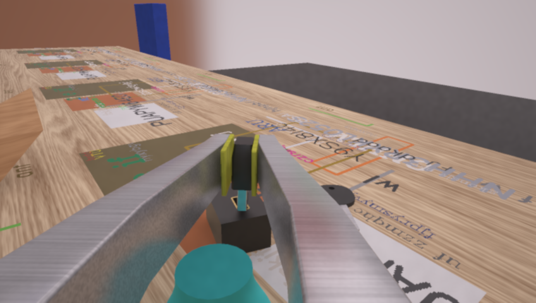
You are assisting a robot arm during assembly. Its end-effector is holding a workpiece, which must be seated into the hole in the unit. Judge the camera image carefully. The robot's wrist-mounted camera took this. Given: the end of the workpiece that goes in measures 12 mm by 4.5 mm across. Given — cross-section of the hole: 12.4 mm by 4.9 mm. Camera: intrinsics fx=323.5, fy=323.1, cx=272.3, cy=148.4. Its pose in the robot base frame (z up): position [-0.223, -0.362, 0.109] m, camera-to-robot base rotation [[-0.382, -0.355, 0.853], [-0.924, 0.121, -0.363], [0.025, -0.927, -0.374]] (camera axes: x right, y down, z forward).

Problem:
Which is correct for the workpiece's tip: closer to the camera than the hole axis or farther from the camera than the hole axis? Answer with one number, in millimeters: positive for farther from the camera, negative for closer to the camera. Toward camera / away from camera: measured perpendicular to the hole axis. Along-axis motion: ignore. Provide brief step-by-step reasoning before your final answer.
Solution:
Tip at (242, 205), hole at (240, 203)
Gap along the axis ≈ 1.0 mm
Pushed straight in, it lands at (242, 207)
Its miss has a component of 4.6 px closer to the camera
Scale that way ≈ 1.05 px/mm
Offset = 4.6 / 1.05 = 4.4 mm
So: -4.4

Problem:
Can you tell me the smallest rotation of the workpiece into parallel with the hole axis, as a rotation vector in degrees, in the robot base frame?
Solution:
[-4, -5, 0]

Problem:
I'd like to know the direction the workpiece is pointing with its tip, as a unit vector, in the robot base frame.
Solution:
[-0.09, 0.06, -0.99]

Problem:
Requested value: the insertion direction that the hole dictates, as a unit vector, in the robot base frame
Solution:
[0.00, 0.00, -1.00]

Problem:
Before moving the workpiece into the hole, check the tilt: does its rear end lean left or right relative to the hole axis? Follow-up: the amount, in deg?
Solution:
2 deg right

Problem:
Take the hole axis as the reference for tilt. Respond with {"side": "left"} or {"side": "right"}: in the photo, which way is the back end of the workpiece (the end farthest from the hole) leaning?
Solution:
{"side": "right"}

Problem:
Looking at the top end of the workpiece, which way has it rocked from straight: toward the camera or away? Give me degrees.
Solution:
Away from the camera, 6°

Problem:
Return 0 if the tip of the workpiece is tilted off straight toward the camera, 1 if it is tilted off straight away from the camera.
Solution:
0

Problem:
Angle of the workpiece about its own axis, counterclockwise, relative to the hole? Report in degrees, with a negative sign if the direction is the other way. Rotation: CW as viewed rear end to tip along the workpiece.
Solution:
-22

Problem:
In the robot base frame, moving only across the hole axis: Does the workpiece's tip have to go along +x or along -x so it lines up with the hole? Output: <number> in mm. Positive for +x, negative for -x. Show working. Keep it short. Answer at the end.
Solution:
Move right ≈ -1.3 mm, along [-0.29, -0.96, 0.00]
Move farther from the camera ≈ 4.4 mm, along [0.96, -0.29, 0.00]
x: -1.3 × -0.29 + 4.4 × 0.96 = 4.6 mm
So: 4.6

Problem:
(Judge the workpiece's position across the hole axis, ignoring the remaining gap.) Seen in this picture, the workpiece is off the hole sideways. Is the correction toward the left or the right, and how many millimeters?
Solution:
Toward the left, 1.3 mm
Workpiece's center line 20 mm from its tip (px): (243, 168)
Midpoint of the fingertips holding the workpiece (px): (244, 153)
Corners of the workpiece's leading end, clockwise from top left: (239, 200), (248, 200), (246, 211), (237, 211)
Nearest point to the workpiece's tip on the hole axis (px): (240, 201)
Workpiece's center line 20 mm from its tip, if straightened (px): (242, 169)
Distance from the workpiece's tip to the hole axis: 4.5 mm
